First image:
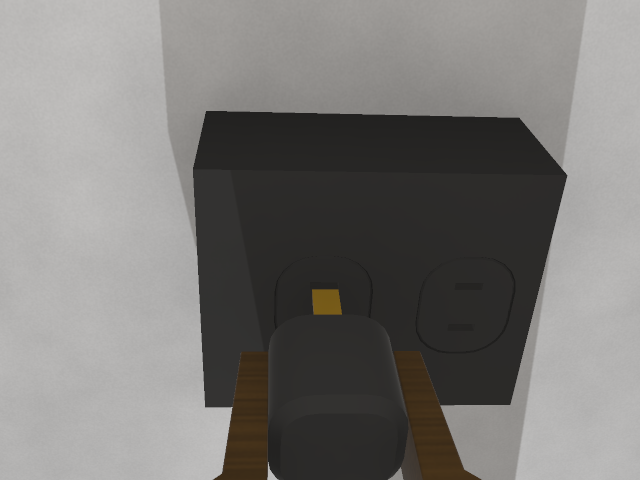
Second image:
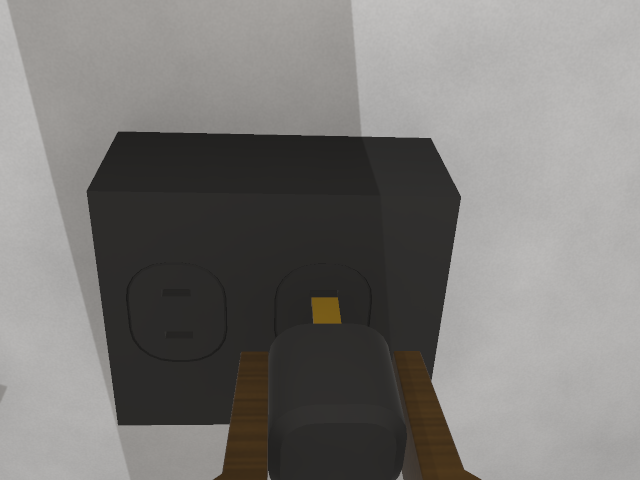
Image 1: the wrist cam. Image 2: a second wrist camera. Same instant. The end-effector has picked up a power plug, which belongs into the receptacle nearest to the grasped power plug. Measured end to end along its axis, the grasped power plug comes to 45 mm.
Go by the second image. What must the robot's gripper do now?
It's lined up and straight, so guide it straight in.
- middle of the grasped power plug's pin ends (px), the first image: [323, 312]
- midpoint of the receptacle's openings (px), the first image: [323, 307]
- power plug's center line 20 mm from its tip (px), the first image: [329, 366]
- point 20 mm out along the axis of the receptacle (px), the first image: [328, 360]
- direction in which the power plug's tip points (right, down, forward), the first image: [-0.06, -0.51, 0.86]
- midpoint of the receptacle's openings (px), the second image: [322, 314]
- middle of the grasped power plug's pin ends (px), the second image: [323, 320]
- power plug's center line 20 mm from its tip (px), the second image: [328, 375]
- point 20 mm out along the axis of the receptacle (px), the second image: [328, 367]
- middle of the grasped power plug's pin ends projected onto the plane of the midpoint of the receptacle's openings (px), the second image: [322, 314]
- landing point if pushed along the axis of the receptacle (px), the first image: [323, 307]
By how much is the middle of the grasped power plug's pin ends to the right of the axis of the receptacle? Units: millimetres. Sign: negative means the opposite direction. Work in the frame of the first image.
0.0
